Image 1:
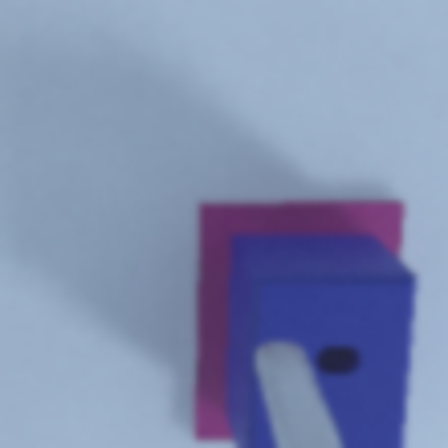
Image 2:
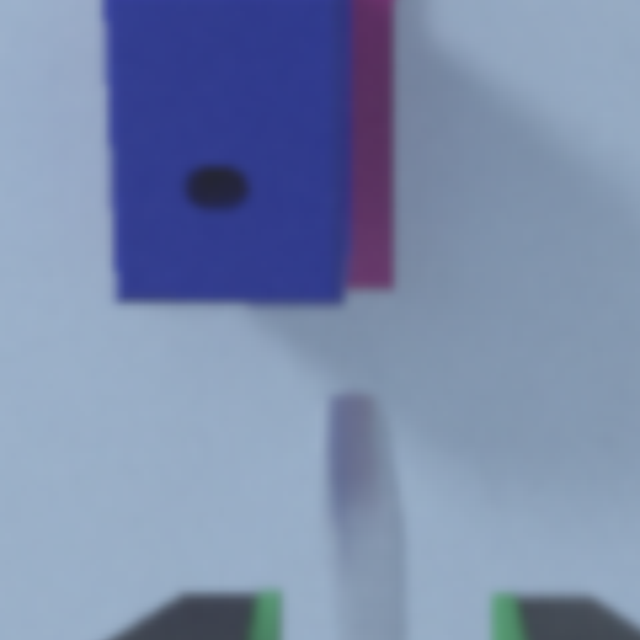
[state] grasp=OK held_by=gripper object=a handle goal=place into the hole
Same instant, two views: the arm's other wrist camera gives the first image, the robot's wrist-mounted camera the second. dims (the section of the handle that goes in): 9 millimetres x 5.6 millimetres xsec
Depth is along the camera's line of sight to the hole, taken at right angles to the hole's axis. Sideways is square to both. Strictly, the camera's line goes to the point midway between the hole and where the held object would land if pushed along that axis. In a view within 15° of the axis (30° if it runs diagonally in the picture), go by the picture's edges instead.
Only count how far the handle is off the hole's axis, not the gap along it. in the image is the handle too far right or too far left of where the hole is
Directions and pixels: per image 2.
too far right

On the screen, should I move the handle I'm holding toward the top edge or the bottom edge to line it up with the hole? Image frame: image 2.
top

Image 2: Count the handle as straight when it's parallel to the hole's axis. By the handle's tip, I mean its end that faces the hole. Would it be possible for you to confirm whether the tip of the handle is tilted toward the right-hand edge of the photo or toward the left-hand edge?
It is tilted toward the left-hand edge.

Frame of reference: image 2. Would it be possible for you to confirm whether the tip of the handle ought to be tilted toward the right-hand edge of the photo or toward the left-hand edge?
It ought to be tilted toward the right-hand edge.
